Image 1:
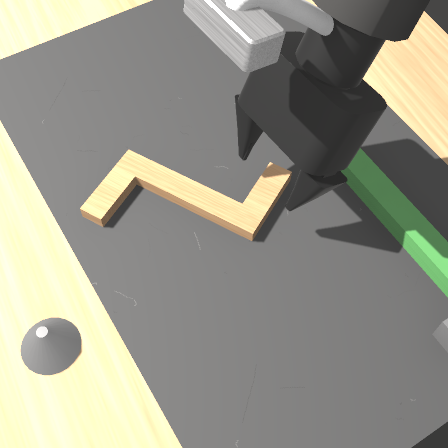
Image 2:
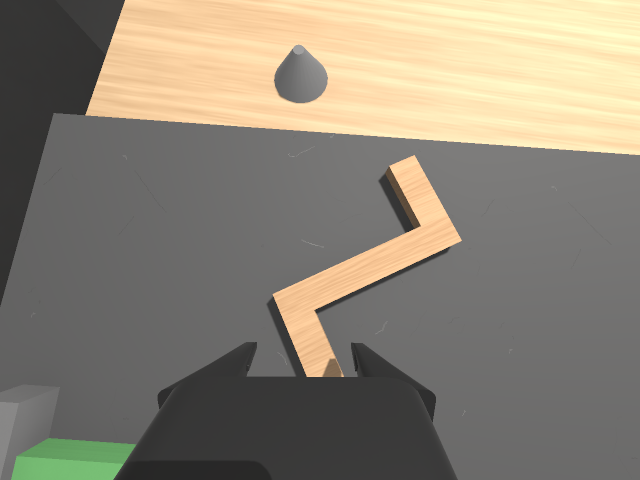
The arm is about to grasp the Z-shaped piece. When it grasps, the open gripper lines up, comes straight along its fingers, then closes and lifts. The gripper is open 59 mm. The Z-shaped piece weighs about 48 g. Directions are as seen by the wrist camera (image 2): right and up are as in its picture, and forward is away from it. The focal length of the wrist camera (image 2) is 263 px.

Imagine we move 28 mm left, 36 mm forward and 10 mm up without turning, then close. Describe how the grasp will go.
A finger hits the Z-shaped piece on the way in.

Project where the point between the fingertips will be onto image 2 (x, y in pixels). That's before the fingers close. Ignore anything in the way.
(270, 312)

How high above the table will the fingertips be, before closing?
5 mm
